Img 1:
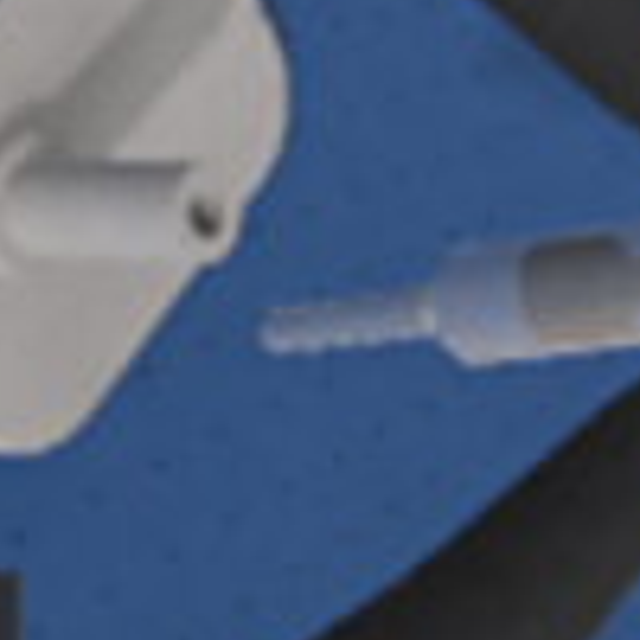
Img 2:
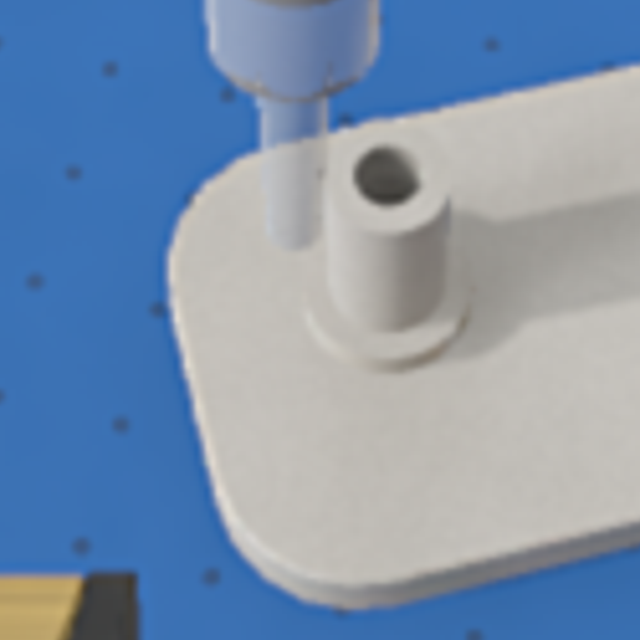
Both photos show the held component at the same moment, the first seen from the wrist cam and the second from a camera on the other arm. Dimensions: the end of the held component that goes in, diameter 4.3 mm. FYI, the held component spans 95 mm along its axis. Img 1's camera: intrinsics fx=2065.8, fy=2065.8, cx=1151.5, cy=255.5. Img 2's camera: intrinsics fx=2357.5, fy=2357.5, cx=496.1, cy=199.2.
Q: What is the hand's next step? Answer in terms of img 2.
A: Tilt the held component's back end 10 degrees towards the camera, pivoting on its leading end. Move the held component 6.4 mm right and 8.0 mm away from the camera. Then push it straight in.
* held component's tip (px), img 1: x=273, y=331
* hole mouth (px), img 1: x=207, y=212
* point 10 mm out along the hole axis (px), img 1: x=310, y=215
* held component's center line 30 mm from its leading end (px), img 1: x=585, y=289
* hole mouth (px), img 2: x=388, y=175
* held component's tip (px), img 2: x=293, y=229
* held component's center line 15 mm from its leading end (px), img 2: x=293, y=80
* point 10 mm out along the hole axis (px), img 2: x=389, y=104
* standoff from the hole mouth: 7.9 mm
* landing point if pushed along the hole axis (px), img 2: x=297, y=281
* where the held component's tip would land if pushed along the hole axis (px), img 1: x=192, y=327
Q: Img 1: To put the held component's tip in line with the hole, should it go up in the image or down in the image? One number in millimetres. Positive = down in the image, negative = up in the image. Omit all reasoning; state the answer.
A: -10.2
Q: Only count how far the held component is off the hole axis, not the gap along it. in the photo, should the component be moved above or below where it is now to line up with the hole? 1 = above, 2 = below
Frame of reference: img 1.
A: 1
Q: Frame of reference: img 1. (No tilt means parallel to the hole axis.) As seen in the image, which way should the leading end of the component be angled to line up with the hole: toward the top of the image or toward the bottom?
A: top
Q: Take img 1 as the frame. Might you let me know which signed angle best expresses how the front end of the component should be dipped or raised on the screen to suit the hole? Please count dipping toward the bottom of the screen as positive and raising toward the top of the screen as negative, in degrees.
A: -9°
